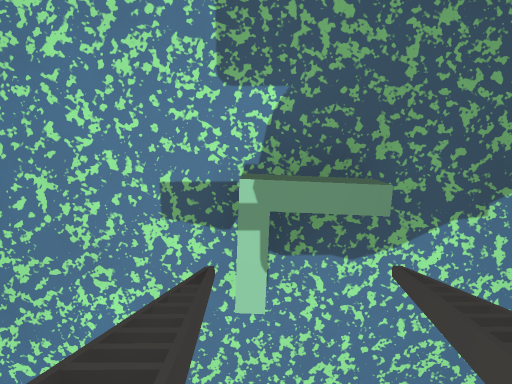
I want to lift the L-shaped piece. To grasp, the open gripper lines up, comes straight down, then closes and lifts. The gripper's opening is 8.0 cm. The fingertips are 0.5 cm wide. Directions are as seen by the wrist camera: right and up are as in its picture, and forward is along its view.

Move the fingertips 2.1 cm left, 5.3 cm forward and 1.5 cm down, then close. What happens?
It's held firmly, and lifts cleanly.
